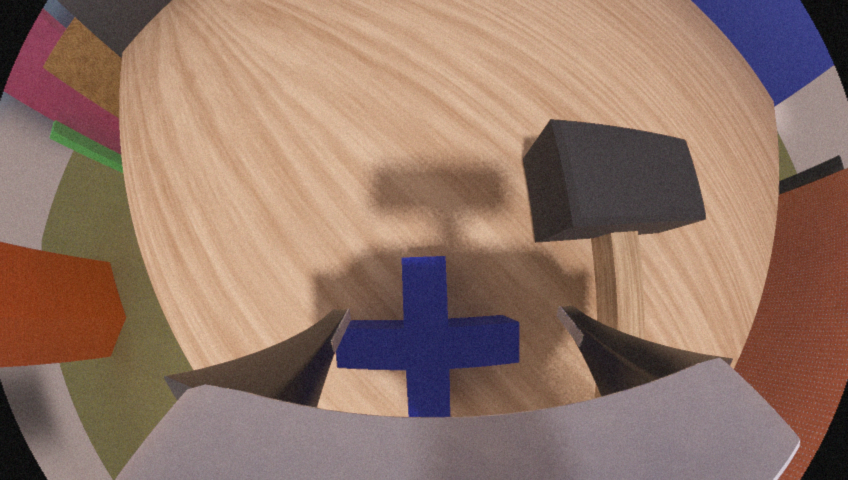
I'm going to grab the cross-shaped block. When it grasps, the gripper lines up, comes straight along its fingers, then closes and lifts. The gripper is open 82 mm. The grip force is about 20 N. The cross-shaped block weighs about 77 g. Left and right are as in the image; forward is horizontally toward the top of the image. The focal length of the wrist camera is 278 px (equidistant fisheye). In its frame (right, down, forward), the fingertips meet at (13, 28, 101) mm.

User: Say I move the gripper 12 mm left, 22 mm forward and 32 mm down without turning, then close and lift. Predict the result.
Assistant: It's held firmly, and lifts cleanly.

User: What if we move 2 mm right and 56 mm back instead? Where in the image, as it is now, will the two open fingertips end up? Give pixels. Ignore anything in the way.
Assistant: (361, 440) and (551, 433)

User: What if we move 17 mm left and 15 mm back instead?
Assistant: (311, 347) and (517, 351)

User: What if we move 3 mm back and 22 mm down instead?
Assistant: (363, 315) and (537, 313)

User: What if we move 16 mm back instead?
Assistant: (351, 353) and (556, 348)

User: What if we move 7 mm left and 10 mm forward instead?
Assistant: (332, 287) and (541, 287)
